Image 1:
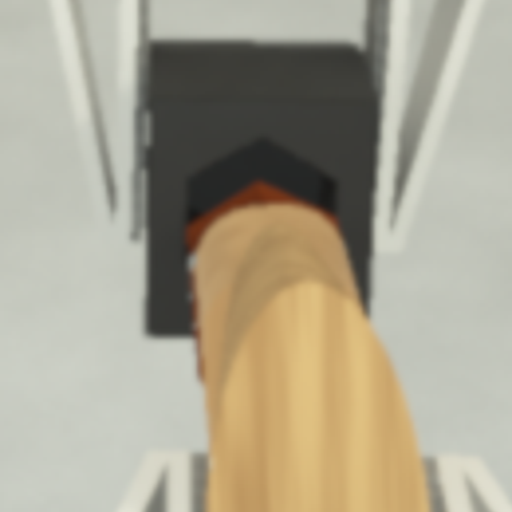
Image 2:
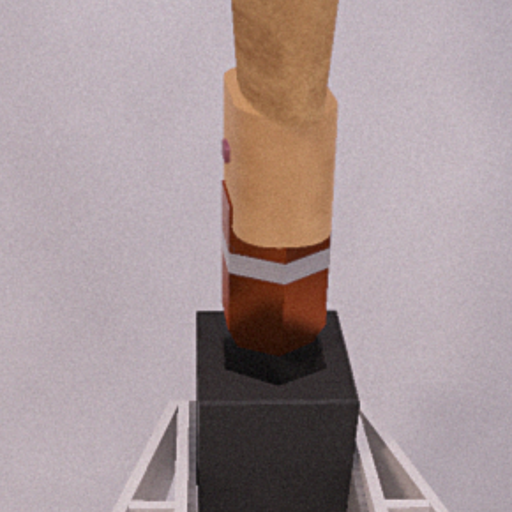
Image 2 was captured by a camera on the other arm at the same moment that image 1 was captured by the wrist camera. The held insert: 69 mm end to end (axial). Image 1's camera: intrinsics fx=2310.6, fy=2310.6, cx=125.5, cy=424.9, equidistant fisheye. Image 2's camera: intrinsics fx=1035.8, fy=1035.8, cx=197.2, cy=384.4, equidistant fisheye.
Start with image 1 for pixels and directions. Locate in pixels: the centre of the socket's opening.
(260, 221)

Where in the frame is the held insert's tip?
(261, 252)

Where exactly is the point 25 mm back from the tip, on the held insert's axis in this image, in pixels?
(278, 347)

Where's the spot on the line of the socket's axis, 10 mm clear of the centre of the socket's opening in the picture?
(265, 255)

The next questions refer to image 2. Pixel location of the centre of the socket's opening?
(273, 352)

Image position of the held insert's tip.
(272, 332)

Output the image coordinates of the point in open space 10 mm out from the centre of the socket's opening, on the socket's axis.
(276, 288)

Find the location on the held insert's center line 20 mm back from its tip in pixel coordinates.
(276, 201)

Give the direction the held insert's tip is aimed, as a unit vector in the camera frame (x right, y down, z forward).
[0.01, 0.81, 0.58]

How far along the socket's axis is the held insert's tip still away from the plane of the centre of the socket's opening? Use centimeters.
0.17 cm

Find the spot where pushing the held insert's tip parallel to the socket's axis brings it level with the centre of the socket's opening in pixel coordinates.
(271, 342)

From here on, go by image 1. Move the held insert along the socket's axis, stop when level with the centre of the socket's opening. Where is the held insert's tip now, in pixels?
(260, 246)

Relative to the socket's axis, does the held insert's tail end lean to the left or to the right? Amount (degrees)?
Right, 1°

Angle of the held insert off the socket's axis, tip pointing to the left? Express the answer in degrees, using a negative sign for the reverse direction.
1

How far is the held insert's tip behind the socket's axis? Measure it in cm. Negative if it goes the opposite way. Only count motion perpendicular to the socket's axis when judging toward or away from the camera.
0.24

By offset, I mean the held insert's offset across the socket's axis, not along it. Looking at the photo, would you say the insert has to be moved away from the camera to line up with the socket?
No

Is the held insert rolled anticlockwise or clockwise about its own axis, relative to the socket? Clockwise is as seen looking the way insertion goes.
Anticlockwise

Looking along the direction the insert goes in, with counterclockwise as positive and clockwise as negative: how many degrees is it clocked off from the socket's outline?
5°
